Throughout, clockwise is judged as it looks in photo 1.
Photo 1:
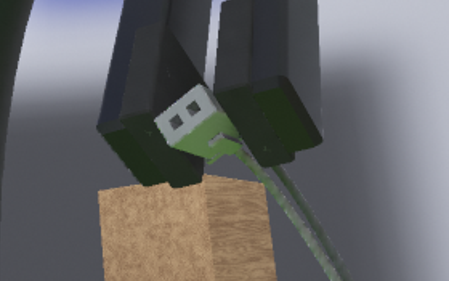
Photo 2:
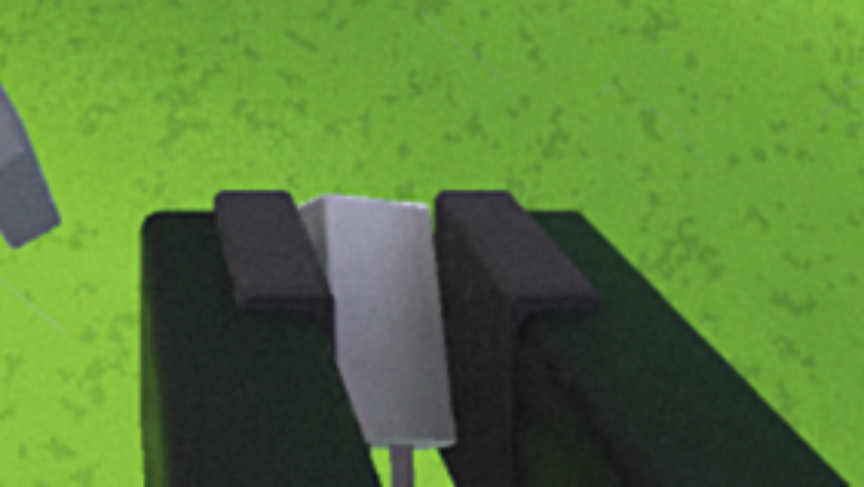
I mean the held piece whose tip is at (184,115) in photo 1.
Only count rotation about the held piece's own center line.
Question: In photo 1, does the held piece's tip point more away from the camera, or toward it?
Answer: Toward

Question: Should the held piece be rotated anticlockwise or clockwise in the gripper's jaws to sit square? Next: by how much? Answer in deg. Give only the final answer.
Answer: 24° clockwise

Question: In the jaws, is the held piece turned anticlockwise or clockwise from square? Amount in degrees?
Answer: 24° anticlockwise
